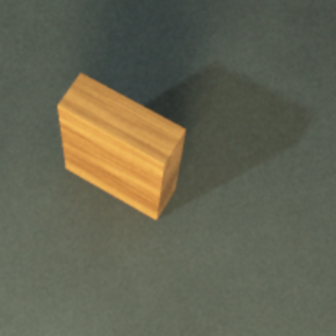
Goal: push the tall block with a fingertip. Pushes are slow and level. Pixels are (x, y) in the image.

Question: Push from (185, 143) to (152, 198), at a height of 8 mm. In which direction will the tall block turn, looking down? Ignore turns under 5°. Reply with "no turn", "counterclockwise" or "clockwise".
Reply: clockwise

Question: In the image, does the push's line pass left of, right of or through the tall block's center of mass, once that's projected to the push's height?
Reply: Right of it

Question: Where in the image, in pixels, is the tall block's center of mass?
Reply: (120, 150)

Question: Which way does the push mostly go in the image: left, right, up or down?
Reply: down
